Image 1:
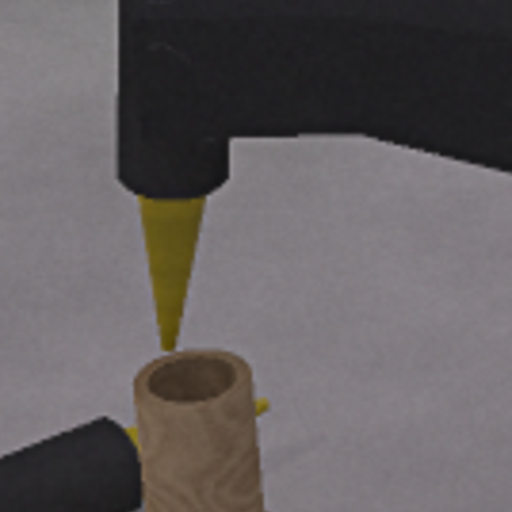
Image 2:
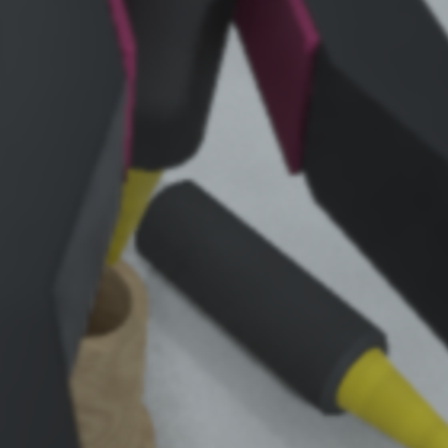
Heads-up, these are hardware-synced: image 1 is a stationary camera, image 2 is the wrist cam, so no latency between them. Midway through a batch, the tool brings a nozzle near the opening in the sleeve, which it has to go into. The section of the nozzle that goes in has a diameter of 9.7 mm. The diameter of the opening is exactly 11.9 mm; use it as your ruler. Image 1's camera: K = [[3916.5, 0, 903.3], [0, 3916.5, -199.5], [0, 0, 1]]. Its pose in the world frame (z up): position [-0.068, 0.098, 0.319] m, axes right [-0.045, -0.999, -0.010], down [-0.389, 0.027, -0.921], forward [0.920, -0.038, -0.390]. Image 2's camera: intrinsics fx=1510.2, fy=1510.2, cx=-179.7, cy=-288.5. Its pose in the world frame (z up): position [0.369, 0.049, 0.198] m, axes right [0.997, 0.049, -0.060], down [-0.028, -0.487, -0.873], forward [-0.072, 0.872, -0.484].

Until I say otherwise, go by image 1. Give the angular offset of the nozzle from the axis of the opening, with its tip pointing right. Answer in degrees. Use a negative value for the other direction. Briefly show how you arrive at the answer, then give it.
Tip at [168, 348]
20 mm back along its center line: [171, 211]
If it were straight, that would be at [156, 216]
The difference has a component of 16.2 px right
At about 7.73 px/mm, that's 16.2 / 7.73 = 2.1 mm
Its back end leans asin(2.1 / 20) = 6° that way, so its tip points left
=> -6
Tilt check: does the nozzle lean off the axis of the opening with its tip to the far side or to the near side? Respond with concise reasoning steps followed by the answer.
If it were straight, the nozzle would be seen about 60° from end-on
It's seen about 64° from end-on
Its back end leans 64 - 60 = 4° to the far side, so its tip points to the near side
=> Near side
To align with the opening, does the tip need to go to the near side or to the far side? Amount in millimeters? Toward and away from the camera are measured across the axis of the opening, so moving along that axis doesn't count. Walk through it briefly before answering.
Image 1: tip at [168, 348], opening at [192, 379]
Image 2: tip at [110, 258], opening at [82, 296]
Let g be the gap along the axis, d the offset away from image 1's camera, and s the offset to the right in image 1
s ≈ -2.7 mm
In image 1 it looks 4.4 mm out along the axis: 0.86 g + 0.51 d = 4.4
In image 2 it looks 3.2 mm across the axis (right is positive): 0.96 d + 0.3 s = 3.2
Solving: g = 2.6 mm, d = 4.2 mm
=> 4.2 mm to the near side
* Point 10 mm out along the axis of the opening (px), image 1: [186, 313]
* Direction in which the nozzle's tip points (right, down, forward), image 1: [-0.08, 0.95, 0.31]
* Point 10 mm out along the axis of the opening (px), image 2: [84, 238]
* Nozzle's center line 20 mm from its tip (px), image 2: [132, 150]
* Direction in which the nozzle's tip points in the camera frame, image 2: [-0.02, 0.82, 0.57]
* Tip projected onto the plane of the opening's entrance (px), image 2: [110, 273]
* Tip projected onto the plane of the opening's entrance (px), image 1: [170, 365]
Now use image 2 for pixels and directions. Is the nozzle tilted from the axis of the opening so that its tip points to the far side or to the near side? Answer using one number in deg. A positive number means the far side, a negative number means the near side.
5
